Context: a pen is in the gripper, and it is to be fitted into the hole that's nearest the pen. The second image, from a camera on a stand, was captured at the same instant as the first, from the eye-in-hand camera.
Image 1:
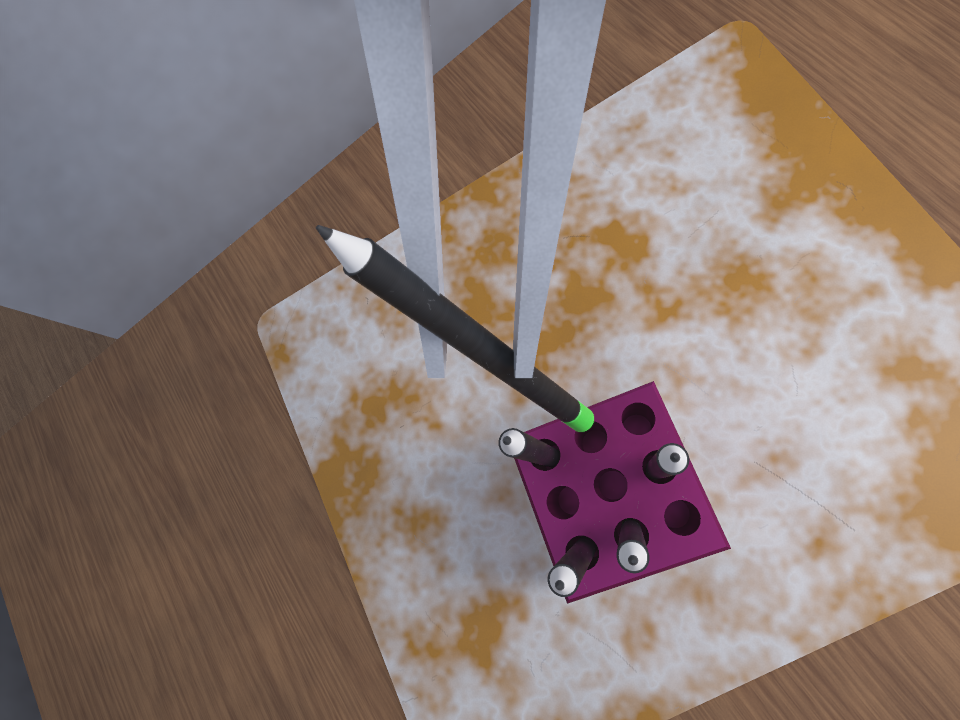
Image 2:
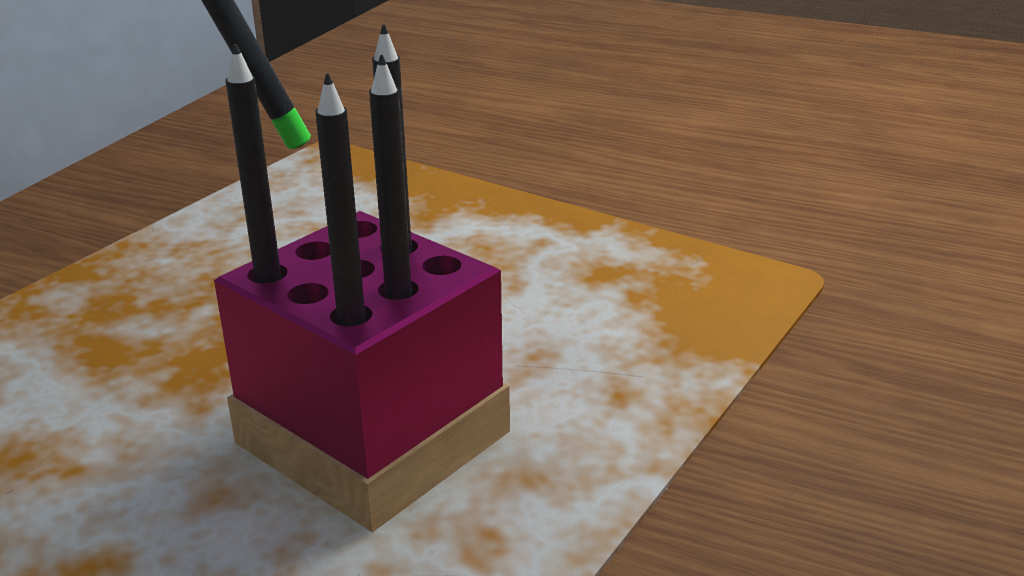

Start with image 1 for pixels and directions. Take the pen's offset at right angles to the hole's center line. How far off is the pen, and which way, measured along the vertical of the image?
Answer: 2.5 mm toward the top
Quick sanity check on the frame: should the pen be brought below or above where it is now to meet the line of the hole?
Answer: Below
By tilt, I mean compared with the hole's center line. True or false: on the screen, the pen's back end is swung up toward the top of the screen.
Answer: True
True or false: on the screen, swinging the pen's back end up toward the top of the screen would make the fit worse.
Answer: True
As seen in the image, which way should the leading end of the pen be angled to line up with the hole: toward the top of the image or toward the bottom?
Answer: top
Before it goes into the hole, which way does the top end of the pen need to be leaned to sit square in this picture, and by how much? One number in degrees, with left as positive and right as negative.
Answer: -20°
